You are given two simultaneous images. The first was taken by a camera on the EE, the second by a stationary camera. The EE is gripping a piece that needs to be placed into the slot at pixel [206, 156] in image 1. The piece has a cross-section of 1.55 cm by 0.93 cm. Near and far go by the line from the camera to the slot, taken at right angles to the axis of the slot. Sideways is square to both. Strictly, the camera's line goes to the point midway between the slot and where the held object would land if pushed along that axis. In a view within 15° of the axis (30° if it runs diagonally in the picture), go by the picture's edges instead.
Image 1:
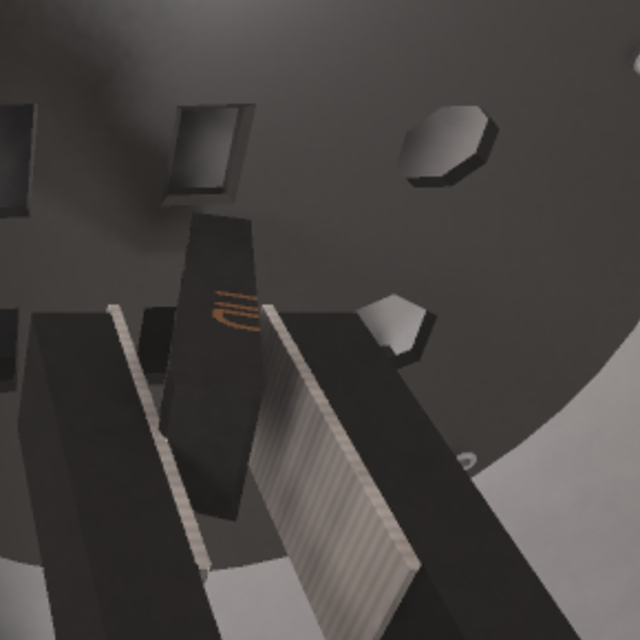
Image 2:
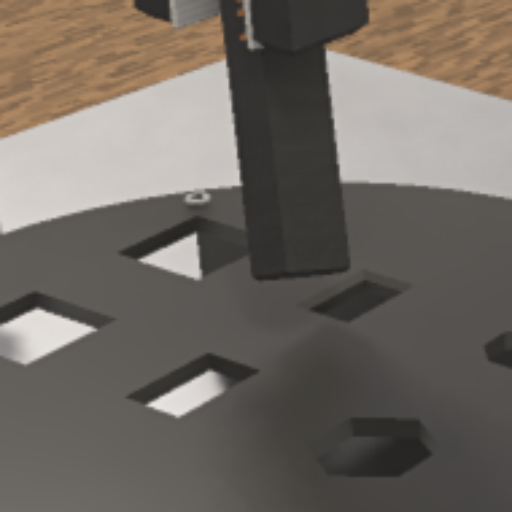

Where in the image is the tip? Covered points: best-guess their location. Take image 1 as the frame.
(213, 258)

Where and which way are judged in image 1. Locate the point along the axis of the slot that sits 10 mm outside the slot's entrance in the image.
(224, 185)

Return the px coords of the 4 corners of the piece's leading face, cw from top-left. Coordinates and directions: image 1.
(197, 216), (244, 222), (229, 299), (184, 292)

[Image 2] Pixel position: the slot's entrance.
(355, 295)

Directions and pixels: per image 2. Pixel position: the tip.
(302, 276)

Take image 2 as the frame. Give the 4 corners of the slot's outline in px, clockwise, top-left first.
(304, 305), (363, 273), (405, 286), (347, 318)

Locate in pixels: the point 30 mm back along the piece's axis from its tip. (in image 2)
(283, 112)

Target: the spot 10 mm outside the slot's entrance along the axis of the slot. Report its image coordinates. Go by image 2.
(352, 247)

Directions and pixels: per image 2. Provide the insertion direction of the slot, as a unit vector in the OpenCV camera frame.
[-0.02, 0.90, 0.44]

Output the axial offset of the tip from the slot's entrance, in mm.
10 mm

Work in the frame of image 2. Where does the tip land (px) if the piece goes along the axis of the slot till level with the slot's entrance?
(306, 325)

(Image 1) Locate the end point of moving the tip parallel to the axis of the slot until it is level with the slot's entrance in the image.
(197, 227)

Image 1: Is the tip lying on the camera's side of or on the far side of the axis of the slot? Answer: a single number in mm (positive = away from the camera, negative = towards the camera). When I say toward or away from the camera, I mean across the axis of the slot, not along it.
13

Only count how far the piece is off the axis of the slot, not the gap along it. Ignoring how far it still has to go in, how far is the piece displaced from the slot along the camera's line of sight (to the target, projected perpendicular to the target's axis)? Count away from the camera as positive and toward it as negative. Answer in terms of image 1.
+13 mm

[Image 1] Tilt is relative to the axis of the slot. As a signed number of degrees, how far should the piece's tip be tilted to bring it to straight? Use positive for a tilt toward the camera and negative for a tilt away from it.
+25.5°

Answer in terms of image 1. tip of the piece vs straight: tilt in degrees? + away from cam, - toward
+25.5°

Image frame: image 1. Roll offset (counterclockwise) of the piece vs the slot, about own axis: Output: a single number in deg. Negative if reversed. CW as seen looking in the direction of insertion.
-2.3

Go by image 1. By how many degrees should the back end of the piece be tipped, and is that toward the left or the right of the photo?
6.8°, toward the right.

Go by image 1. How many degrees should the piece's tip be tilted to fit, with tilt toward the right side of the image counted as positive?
-6.8°
